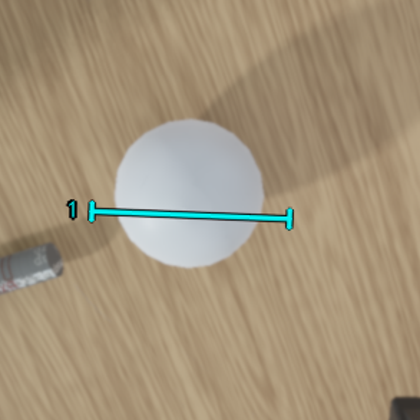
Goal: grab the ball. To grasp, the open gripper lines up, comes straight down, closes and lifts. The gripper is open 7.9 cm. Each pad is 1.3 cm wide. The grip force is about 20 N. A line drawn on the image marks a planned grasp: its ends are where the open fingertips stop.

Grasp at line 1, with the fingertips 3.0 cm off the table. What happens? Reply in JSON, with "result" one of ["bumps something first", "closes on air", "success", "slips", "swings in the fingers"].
{"result": "success"}
